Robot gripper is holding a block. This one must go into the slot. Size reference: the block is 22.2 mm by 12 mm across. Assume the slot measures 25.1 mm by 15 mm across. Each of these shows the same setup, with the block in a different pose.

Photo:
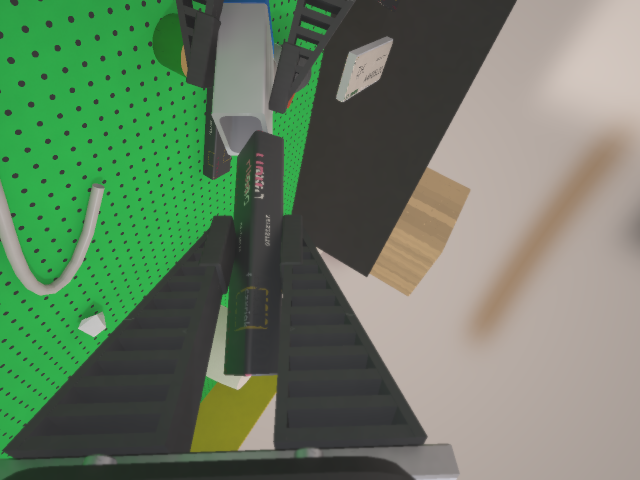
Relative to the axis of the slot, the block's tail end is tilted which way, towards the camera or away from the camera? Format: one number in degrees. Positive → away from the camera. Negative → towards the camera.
-2
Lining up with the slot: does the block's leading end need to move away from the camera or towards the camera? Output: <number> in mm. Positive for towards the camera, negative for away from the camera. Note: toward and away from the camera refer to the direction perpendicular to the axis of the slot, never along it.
+2.1
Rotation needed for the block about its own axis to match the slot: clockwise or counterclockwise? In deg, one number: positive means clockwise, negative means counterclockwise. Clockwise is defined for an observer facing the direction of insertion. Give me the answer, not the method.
-29
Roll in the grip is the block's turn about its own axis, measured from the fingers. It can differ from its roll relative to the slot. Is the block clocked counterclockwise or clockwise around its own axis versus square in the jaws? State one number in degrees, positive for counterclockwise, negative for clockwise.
-29
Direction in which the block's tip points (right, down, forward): [-0.02, -0.94, 0.33]
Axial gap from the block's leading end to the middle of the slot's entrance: 3.4 mm

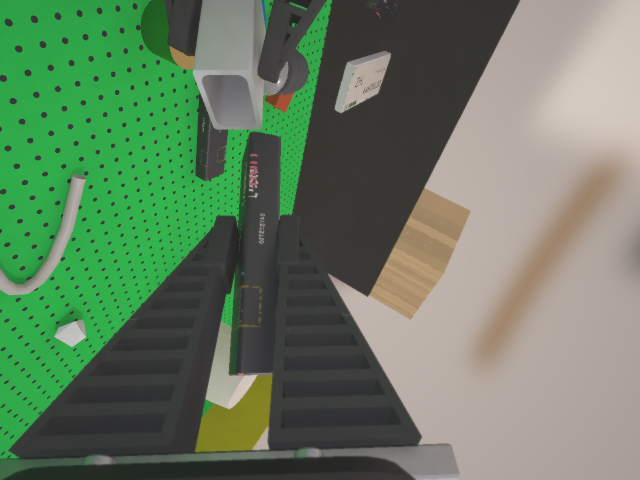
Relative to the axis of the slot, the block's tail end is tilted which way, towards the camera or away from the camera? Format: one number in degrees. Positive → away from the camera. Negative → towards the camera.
0
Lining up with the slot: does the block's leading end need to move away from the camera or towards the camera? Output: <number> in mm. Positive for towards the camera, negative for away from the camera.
+17.1
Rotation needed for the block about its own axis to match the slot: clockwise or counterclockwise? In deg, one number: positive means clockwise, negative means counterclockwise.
-18
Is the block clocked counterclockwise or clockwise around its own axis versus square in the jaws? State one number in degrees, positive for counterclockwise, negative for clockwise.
-18
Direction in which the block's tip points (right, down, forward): [-0.02, -0.93, 0.36]
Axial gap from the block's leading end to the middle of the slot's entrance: 6.1 mm

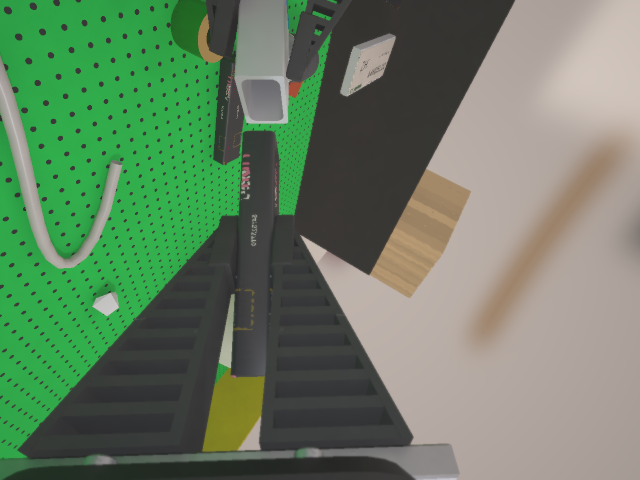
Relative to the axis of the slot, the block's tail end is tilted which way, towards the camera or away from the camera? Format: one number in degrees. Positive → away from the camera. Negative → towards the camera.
0
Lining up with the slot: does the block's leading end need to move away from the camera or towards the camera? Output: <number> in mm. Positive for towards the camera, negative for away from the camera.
0.0
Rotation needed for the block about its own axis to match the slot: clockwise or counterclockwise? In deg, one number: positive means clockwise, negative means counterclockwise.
0
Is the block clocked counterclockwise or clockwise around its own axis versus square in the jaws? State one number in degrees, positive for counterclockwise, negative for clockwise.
0
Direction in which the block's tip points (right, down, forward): [-0.02, -0.95, 0.30]
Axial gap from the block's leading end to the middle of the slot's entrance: 21.2 mm

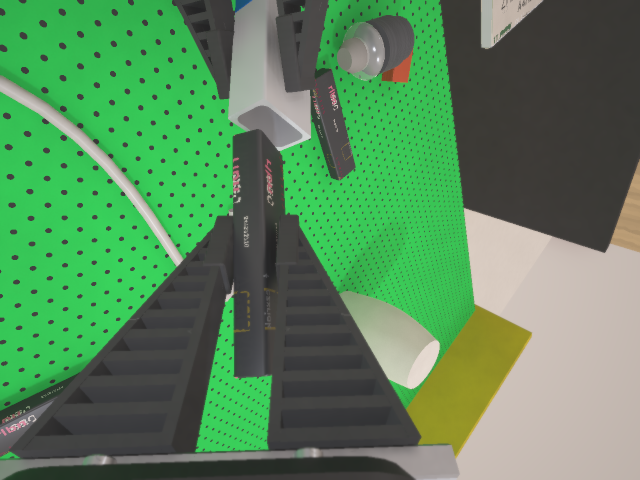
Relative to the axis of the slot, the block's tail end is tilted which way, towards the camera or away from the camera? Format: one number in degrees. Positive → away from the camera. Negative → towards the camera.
0
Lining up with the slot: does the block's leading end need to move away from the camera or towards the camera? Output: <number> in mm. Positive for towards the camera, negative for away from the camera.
+4.4
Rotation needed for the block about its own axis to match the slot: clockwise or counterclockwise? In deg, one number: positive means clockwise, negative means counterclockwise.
-17
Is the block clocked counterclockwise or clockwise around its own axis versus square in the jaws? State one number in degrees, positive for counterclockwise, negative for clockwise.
+18
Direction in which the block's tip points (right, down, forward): [-0.08, -0.95, 0.29]
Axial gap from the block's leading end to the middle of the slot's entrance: 5.7 mm

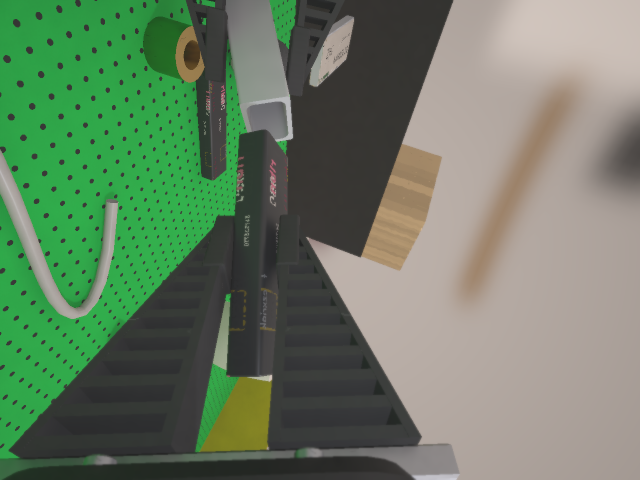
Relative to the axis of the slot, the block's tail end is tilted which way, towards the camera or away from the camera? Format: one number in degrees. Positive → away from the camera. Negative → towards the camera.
-2
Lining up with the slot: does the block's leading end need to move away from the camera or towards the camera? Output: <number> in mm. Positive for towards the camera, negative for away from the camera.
-0.3
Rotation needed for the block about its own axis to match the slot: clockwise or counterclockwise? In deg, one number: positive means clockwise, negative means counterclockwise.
+18
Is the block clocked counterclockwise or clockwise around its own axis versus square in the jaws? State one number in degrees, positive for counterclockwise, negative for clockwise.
+18
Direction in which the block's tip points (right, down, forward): [-0.02, -0.95, 0.30]
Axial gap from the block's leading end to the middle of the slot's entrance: 10.4 mm

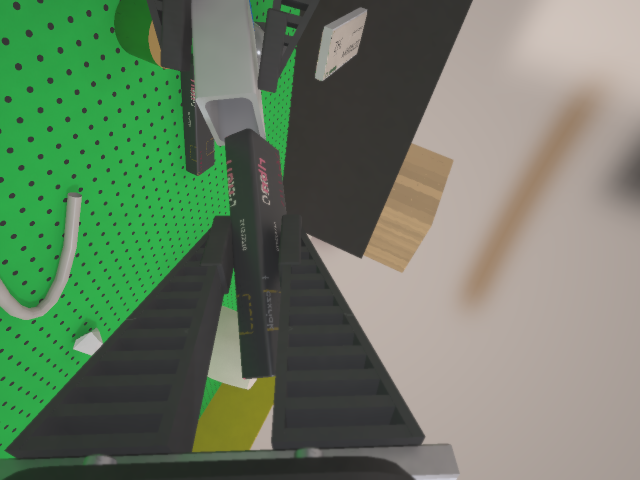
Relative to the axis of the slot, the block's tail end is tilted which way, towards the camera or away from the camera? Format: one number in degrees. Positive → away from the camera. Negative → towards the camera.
0
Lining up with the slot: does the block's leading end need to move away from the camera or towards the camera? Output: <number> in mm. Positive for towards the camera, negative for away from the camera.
+14.8
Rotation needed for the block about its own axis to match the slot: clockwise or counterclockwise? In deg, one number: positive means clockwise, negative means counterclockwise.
+26
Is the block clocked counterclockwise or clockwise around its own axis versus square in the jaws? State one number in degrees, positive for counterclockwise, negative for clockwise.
+26
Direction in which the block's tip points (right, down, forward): [-0.13, -0.96, 0.25]
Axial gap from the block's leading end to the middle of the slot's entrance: 0.4 mm

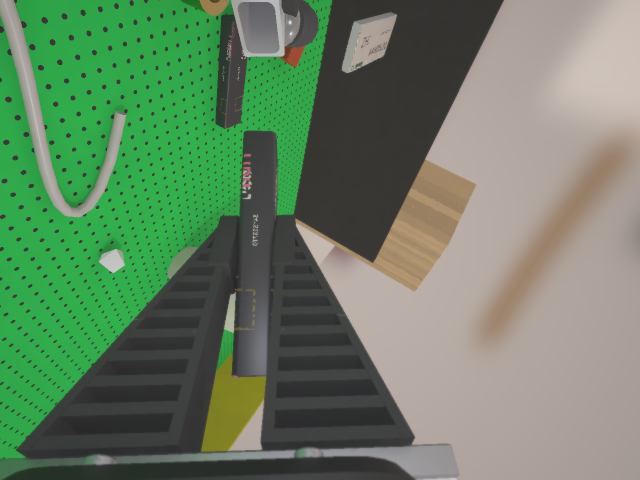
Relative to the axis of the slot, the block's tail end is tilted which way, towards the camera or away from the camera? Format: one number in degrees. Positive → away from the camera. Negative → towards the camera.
0
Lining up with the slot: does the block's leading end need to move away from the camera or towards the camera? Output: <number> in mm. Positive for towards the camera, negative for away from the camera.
+4.5
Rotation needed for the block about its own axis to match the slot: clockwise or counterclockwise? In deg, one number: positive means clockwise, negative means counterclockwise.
-4
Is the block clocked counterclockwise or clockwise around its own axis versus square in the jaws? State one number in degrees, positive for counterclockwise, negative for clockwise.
-3
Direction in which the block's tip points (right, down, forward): [-0.02, -0.95, 0.30]
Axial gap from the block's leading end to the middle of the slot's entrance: 54.2 mm

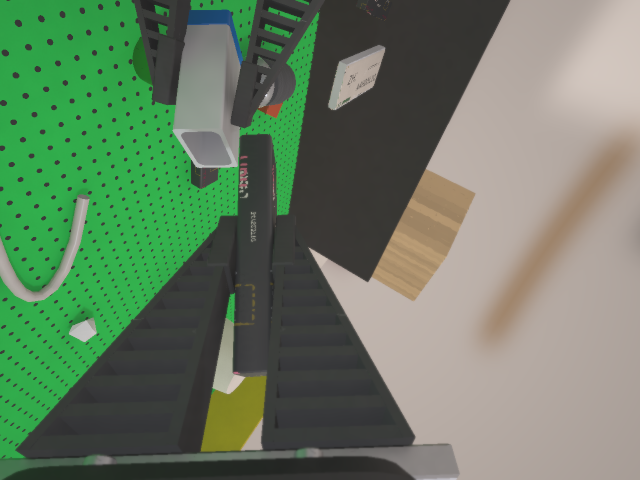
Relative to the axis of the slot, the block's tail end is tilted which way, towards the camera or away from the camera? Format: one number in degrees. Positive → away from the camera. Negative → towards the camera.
-6
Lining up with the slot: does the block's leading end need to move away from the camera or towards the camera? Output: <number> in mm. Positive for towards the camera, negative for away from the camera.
-7.6
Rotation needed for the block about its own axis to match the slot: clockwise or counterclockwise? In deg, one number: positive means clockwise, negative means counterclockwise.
-1
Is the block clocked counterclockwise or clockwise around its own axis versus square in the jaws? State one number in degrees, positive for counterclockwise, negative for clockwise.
0
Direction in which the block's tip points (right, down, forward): [-0.06, -0.92, 0.40]
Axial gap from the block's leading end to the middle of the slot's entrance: 2.8 mm
